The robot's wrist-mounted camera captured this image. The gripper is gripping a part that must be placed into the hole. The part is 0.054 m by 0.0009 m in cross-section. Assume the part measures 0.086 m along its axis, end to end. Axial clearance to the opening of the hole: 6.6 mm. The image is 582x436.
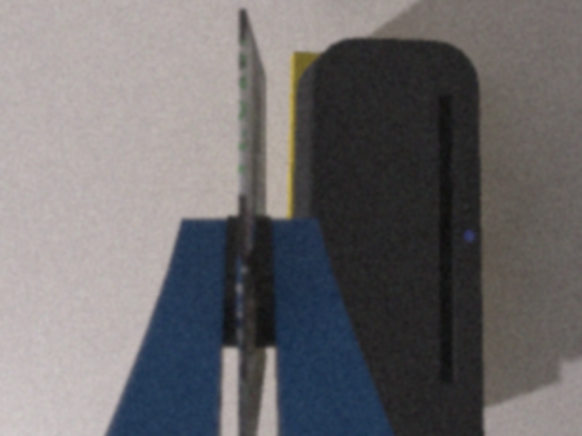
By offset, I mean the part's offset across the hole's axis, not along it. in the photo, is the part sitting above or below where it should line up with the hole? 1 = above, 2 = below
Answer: 1
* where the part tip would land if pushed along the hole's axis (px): x=262, y=212
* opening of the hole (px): x=446, y=234
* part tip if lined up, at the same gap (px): x=454, y=237
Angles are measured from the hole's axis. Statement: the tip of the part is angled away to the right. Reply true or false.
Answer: true
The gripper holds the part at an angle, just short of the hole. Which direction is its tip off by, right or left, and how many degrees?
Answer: Right, 4 degrees
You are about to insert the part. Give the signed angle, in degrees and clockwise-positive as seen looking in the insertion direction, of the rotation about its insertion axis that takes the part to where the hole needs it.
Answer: +2°
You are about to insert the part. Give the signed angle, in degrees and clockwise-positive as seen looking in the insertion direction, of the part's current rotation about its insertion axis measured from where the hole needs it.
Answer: -2°
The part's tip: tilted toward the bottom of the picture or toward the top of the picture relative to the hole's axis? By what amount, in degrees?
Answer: 1 deg down
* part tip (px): x=263, y=214
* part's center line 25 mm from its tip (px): x=259, y=222
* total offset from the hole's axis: 37.3 mm
